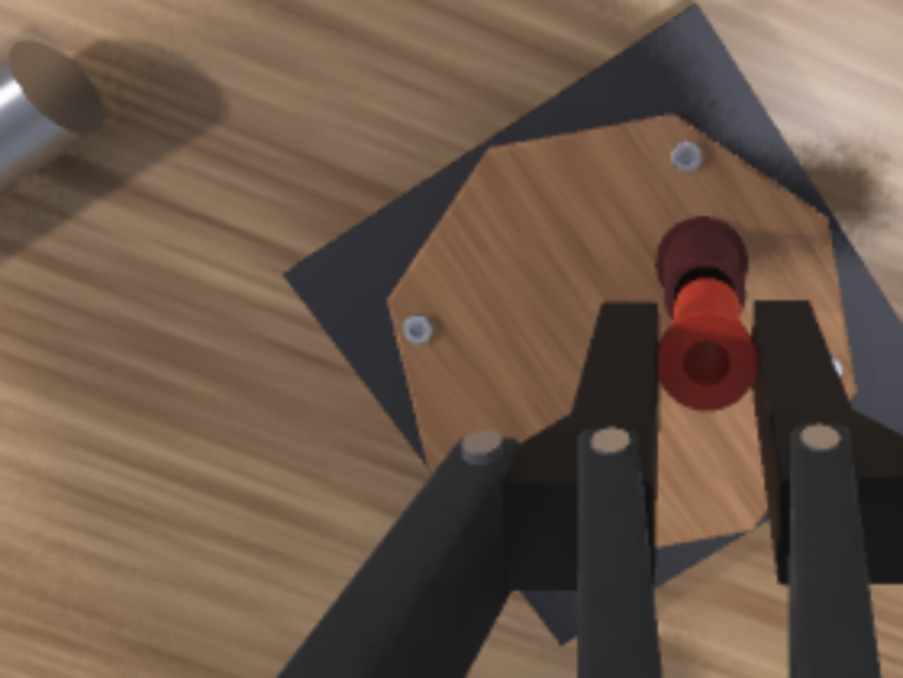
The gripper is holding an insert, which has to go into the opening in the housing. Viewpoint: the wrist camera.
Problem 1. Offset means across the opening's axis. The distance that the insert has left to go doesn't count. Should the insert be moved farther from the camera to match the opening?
Yes

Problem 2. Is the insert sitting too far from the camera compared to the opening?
No
